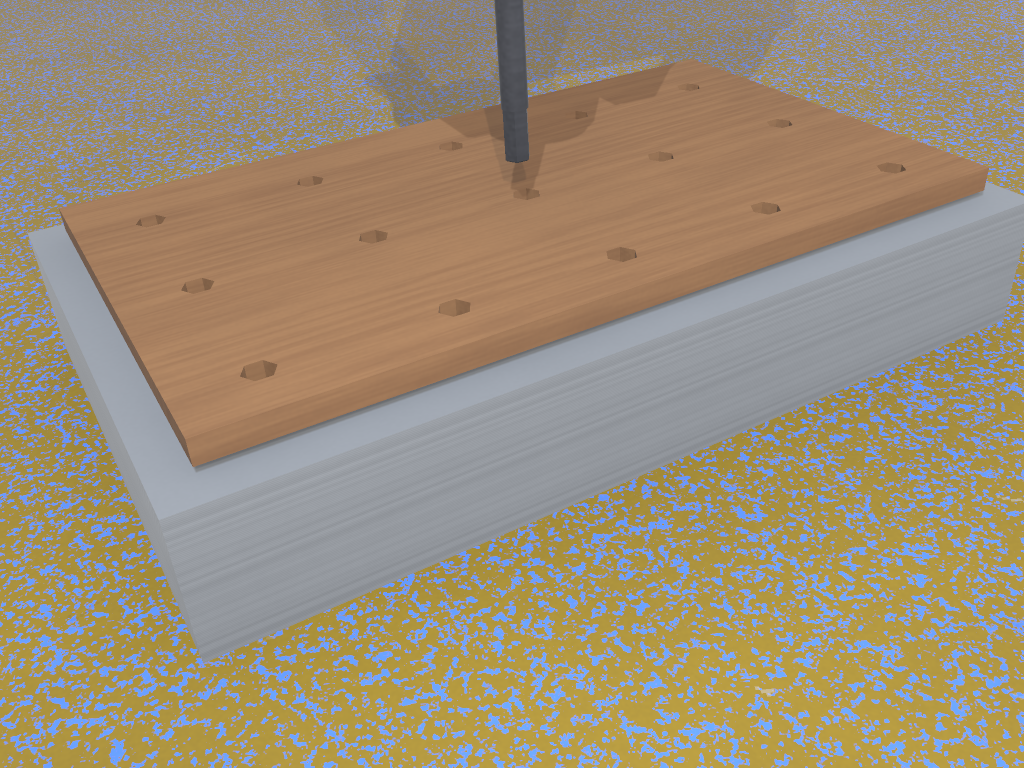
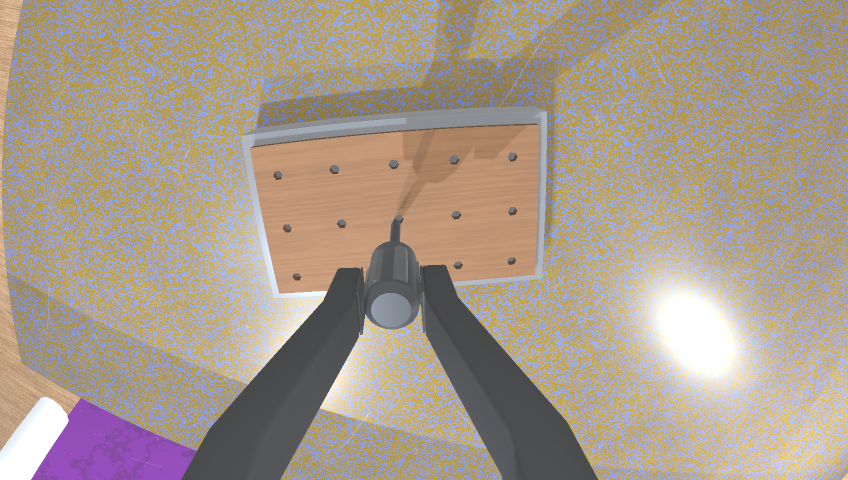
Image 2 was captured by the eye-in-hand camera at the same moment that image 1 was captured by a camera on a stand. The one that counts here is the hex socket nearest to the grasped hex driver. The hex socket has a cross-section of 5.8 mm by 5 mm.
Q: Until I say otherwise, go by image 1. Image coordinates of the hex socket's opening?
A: (526, 194)

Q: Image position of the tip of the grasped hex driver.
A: (517, 158)

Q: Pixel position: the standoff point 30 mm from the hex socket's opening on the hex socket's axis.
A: (520, 37)

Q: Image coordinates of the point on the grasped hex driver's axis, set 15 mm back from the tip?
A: (513, 80)

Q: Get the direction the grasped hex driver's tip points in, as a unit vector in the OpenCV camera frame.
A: [0.06, 0.84, 0.54]

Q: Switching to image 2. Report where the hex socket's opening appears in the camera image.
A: (398, 219)

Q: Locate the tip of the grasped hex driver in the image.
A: (395, 223)

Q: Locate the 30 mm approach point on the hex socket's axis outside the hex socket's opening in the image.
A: (398, 240)

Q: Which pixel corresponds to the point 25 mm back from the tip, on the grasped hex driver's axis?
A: (394, 240)

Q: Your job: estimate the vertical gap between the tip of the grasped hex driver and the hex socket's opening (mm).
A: 7.4

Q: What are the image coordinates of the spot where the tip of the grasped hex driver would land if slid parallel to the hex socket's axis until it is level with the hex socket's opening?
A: (396, 218)

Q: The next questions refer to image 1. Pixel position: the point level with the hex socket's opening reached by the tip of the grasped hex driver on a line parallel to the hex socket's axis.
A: (519, 195)

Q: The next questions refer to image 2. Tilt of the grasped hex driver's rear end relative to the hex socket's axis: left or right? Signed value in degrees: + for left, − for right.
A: 0.2

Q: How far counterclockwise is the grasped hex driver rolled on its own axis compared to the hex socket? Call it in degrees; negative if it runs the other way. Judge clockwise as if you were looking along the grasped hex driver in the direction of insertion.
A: -2.5

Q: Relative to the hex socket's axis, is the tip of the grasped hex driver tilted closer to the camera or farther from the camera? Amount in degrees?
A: 1.3° farther

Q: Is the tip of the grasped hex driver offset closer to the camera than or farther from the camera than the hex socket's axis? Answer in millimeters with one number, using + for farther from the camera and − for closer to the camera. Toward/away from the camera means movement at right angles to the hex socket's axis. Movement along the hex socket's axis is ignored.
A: -0.2

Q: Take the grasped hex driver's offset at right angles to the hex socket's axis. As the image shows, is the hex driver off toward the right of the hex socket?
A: No

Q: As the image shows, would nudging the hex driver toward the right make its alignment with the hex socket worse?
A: No

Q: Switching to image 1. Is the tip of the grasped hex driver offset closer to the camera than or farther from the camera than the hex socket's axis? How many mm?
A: 0.4 mm closer
